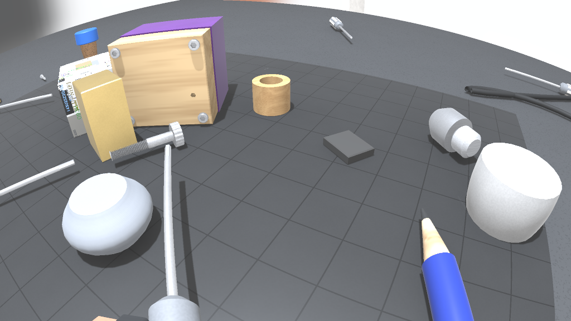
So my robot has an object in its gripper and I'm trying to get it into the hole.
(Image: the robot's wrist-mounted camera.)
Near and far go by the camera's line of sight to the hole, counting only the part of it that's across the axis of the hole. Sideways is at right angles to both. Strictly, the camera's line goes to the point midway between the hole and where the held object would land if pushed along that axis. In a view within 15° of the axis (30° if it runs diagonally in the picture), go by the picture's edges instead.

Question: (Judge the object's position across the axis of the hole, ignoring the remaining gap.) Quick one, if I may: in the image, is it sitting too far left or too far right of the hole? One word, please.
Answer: right
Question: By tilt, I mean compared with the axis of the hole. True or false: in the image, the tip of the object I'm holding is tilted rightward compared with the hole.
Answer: False
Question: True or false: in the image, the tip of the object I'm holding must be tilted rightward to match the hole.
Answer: True
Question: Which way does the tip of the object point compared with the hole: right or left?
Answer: Left
